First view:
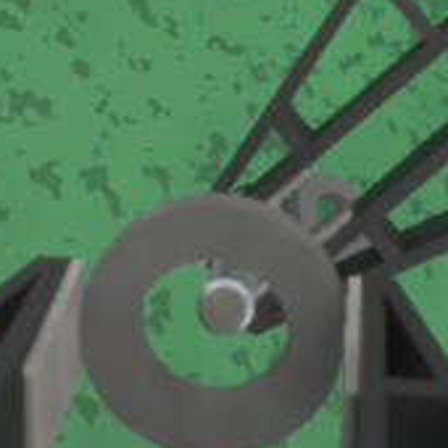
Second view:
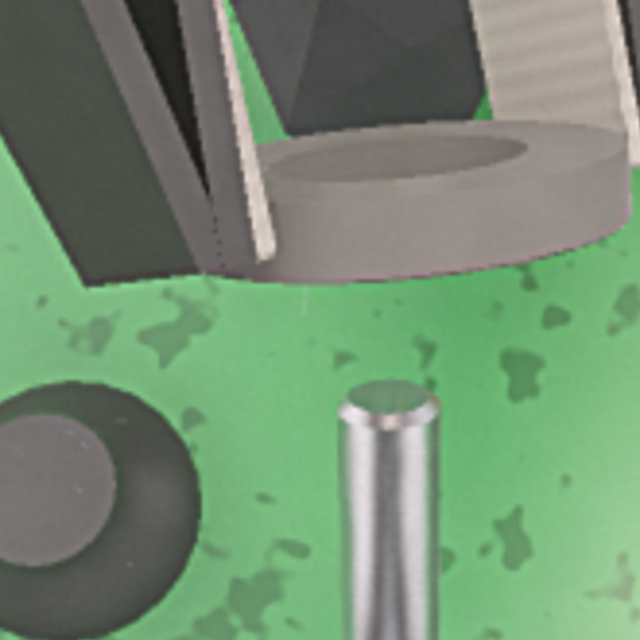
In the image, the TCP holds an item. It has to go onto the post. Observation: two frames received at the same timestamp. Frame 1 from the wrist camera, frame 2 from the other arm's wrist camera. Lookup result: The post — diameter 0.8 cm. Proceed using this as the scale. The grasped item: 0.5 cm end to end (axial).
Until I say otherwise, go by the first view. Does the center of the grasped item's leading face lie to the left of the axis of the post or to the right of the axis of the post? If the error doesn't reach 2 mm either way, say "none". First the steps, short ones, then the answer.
Leading end at (216, 317), post at (224, 308)
Gap along the axis ≈ 13.7 mm
Pushed straight on, it lands at (223, 296)
Its miss has a component of 1.2 px to the left
Scale that way ≈ 7.24 px/mm
Offset = 1.2 / 7.24 = 0.2 mm
Answer: none

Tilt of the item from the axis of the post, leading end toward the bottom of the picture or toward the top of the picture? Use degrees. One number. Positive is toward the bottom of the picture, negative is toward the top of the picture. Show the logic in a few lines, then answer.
Leading end at (216, 317)
10 mm back along its center line: (207, 348)
If it were straight, that would be at (211, 333)
The difference has a component of 14.6 px toward the bottom of the picture
At about 8.32 px/mm, that's 14.6 / 8.32 = 1.8 mm
Its tail end leans asin(1.8 / 10) = 10° that way, so its leading end points toward the top of the picture
Answer: -10

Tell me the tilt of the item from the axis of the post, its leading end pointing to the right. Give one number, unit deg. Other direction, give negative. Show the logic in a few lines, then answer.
Leading end at (216, 317)
10 mm back along its center line: (207, 348)
If it were straight, that would be at (211, 333)
The difference has a component of 3.9 px to the left
At about 8.34 px/mm, that's 3.9 / 8.34 = 0.5 mm
Its tail end leans asin(0.5 / 10) = 3° that way, so its leading end points to the right
Answer: 3

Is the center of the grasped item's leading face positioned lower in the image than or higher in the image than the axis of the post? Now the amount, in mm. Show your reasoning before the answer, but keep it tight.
Leading end at (216, 317), post at (224, 308)
Gap along the axis ≈ 13.7 mm
Pushed straight on, it lands at (223, 296)
Its miss has a component of 12.0 px toward the top of the picture
Scale that way ≈ 7.22 px/mm
Offset = 12.0 / 7.22 = 1.7 mm
Answer: Higher, 1.7 mm

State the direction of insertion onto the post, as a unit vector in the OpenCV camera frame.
[-0.03, 0.00, 1.00]

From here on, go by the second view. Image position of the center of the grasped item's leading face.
(404, 231)

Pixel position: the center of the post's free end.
(388, 396)

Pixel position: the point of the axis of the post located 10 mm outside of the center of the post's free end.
(387, 274)

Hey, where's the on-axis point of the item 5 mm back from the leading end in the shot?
(398, 163)

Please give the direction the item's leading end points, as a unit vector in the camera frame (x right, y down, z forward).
[0.07, 0.96, 0.25]

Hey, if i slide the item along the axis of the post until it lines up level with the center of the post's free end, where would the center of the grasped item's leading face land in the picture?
(405, 402)

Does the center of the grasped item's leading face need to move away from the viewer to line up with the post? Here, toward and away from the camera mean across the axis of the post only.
Yes

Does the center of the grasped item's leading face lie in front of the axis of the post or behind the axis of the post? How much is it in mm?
In front, 1.1 mm
